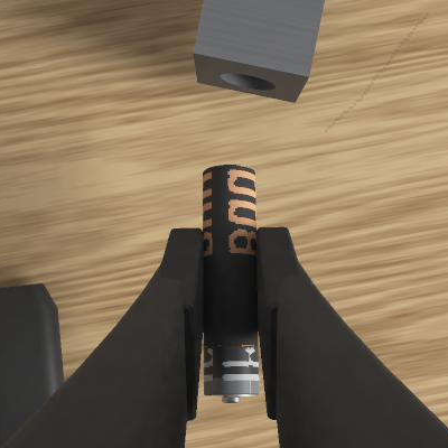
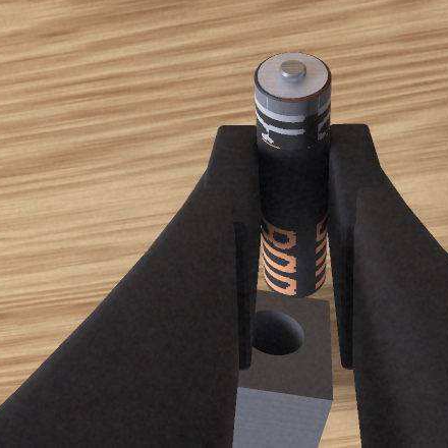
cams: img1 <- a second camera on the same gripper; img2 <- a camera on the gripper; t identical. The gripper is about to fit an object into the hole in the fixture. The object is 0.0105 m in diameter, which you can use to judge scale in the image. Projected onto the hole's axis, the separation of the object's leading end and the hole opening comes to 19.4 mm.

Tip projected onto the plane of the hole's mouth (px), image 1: (248, 75)
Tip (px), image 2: (295, 274)
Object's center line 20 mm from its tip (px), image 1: (230, 270)
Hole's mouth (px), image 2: (273, 332)
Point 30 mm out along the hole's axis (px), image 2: (306, 204)
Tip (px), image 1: (228, 171)
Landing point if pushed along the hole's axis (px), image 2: (273, 355)
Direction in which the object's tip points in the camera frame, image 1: [-0.01, -0.98, 0.18]
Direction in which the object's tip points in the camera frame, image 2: [0.01, 0.69, 0.72]
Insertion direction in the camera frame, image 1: [0.20, -0.98, -0.03]
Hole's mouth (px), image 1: (247, 81)

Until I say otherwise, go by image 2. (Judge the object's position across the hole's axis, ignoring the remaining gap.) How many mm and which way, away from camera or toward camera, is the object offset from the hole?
6 mm toward the camera.

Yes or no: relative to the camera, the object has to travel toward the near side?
No
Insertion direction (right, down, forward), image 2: [-0.20, 0.81, 0.55]

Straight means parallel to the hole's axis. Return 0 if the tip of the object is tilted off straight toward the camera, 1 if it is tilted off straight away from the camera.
1

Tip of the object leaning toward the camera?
No

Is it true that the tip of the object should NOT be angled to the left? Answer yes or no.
no

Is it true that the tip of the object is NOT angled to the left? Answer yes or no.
yes
